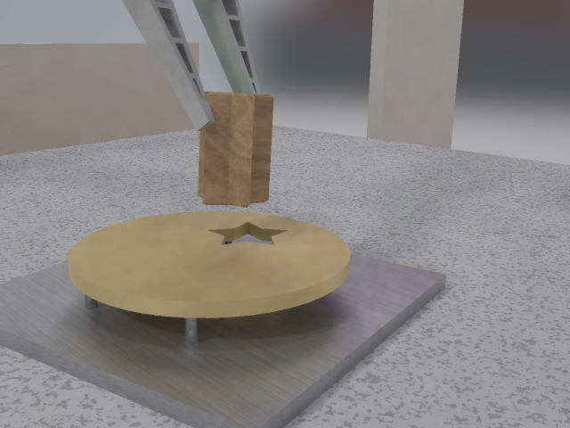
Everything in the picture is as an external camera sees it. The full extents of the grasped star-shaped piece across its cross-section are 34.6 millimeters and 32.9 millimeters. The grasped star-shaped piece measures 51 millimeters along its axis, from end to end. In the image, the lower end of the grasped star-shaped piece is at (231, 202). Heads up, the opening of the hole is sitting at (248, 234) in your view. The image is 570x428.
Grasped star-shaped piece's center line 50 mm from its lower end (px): (235, 95)
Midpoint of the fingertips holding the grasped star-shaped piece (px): (233, 126)
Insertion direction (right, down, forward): [-0.02, 0.96, 0.27]
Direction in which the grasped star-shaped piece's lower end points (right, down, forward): [-0.05, 0.98, 0.17]
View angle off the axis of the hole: 72.8 deg

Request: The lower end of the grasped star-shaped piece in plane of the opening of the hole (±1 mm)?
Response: No
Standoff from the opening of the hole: 17.0 mm
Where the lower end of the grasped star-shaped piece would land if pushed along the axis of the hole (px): (231, 236)

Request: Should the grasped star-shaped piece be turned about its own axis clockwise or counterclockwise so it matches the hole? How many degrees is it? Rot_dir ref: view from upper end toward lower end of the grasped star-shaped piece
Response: Counterclockwise, 7.9 deg

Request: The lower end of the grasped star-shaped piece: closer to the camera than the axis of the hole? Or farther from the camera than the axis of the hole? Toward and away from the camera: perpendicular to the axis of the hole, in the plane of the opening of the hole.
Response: Closer

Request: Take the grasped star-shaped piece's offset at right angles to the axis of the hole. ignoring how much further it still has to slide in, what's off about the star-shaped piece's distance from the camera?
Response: it's too close

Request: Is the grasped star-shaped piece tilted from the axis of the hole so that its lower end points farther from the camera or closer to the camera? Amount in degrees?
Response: Closer, 5.4 deg

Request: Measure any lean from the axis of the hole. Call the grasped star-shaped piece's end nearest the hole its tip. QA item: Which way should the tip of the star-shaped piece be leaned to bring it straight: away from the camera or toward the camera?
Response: The tip should be leaned 5.4° away from the camera.

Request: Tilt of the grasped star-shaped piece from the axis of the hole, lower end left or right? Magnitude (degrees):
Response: Left, 2.2 deg

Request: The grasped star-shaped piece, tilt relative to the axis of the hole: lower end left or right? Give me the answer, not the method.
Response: Left
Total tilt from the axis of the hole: 5.8 deg
